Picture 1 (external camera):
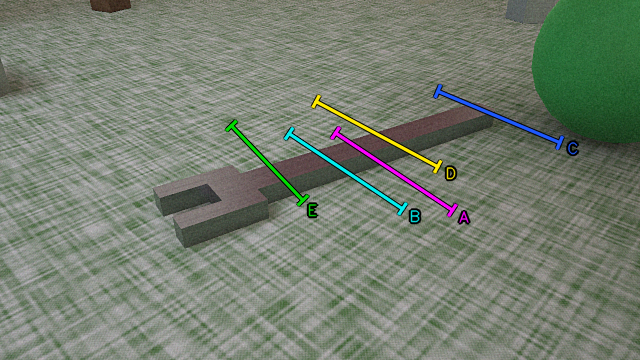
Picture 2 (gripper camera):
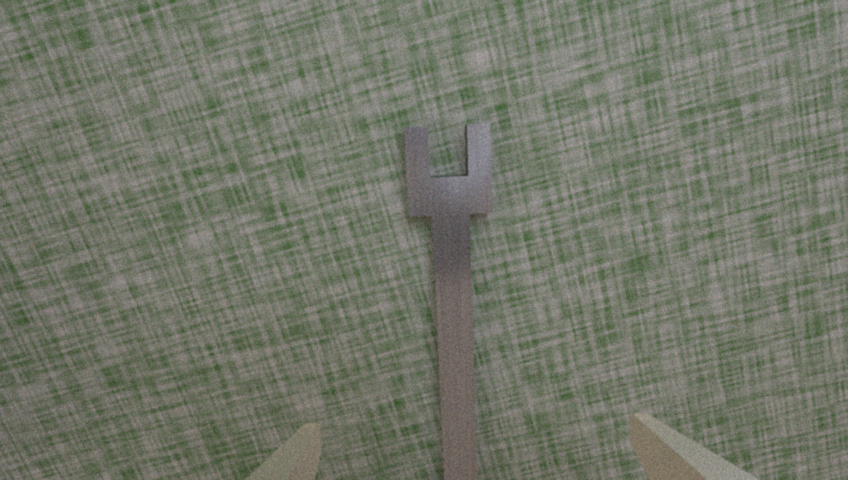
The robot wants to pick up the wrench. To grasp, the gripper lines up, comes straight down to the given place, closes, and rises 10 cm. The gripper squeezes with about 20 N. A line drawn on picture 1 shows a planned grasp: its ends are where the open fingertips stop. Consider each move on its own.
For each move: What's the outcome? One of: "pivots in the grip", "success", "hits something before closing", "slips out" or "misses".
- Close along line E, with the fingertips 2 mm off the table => success
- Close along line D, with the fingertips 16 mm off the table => misses
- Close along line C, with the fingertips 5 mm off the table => hits something before closing
